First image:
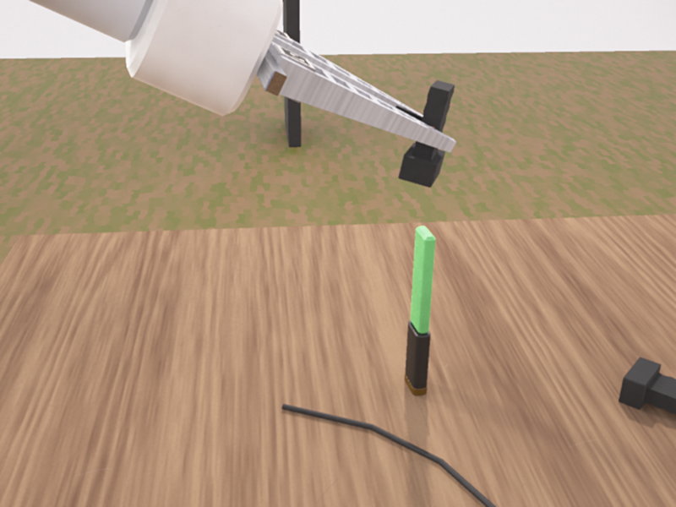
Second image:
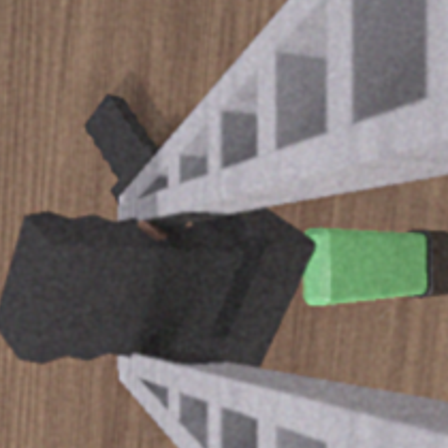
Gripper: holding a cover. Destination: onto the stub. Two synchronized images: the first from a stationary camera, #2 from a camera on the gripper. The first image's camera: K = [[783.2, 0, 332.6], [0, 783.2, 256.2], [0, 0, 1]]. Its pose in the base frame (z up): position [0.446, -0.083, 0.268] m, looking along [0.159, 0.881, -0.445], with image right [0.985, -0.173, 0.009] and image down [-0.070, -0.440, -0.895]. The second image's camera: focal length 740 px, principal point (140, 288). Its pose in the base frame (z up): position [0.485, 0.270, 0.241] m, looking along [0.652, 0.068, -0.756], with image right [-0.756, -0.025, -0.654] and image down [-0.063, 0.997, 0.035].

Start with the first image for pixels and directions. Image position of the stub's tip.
(425, 231)
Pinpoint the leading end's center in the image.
(419, 175)
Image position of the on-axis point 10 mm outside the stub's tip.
(427, 213)
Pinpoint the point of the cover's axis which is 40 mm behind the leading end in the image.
(439, 99)
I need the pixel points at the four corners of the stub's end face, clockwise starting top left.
(418, 226), (424, 225), (433, 236), (427, 236)
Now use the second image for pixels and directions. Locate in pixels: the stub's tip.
(313, 266)
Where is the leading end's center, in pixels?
(254, 287)
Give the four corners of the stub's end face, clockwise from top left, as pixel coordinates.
(305, 235), (319, 234), (320, 297), (307, 297)
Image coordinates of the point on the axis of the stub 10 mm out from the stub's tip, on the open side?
(289, 267)
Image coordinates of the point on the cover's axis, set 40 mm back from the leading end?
(63, 287)
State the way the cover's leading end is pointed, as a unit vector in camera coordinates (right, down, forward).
[0.78, 0.00, 0.62]
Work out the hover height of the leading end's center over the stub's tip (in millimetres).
30 mm
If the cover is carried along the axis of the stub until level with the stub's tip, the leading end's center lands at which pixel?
(331, 283)
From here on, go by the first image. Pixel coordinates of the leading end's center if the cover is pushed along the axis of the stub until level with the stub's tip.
(415, 229)
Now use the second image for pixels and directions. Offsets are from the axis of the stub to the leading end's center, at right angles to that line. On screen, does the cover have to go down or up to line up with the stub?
Up
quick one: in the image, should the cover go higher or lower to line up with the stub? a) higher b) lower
a
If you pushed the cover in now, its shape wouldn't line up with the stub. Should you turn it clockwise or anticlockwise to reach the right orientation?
Turn it anticlockwise.
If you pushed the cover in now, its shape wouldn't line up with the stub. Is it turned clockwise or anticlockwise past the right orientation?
It's turned clockwise past it.
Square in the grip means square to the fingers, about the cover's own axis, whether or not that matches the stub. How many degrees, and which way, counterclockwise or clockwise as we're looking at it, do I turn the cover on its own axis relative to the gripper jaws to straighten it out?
31 degrees counterclockwise
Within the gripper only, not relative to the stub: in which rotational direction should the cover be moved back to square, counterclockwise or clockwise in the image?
Counterclockwise
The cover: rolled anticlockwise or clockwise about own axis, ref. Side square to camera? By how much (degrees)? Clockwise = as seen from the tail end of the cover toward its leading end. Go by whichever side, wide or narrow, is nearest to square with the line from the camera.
clockwise, 31°
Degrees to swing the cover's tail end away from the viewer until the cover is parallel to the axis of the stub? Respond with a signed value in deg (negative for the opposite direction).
-11
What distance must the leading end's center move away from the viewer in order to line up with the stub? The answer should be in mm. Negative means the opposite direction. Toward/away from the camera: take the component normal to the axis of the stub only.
4
